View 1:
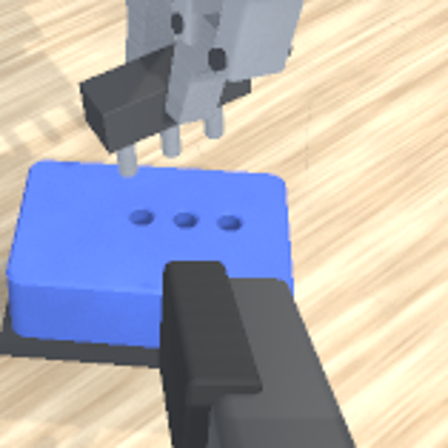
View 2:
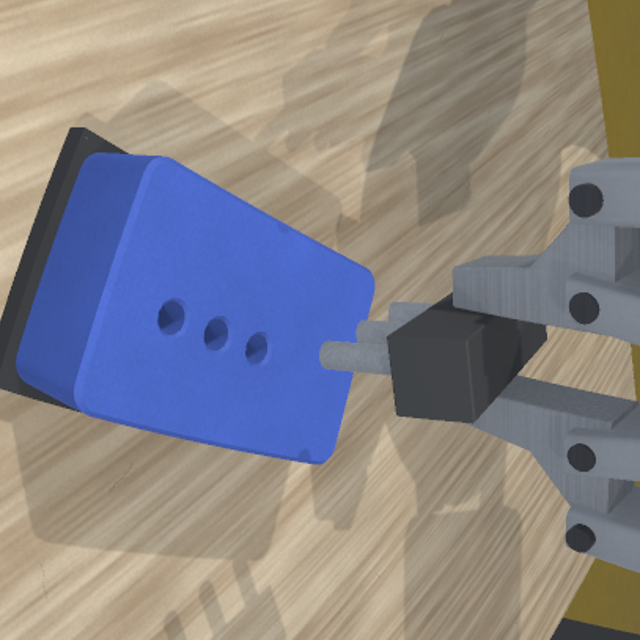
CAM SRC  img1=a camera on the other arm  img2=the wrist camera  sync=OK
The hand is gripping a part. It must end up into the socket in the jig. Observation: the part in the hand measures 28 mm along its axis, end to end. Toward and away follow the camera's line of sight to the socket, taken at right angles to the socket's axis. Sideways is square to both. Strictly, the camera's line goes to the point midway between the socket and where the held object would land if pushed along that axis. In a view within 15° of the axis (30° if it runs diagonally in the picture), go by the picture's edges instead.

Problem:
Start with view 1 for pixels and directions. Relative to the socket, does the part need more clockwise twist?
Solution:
Yes.

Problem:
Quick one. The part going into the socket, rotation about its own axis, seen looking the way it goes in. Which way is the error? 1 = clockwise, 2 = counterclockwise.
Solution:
2

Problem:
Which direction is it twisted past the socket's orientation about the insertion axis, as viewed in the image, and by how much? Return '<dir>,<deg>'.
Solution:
counterclockwise,30

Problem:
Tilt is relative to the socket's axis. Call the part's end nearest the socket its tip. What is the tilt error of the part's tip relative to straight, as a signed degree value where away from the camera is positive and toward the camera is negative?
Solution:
+7°

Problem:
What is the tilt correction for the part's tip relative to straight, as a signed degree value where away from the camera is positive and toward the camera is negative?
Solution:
-7°

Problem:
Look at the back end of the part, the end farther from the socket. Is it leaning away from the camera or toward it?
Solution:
Toward it

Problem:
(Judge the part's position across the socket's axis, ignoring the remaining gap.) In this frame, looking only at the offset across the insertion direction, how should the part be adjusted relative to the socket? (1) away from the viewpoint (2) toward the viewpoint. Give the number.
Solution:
1

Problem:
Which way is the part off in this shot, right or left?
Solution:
It's off to the left.

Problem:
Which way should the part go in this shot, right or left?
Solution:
It should go right.

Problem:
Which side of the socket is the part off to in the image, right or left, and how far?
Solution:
Left, 4.7 mm

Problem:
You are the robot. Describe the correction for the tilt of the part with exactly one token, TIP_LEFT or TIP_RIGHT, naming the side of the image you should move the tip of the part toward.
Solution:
TIP_LEFT
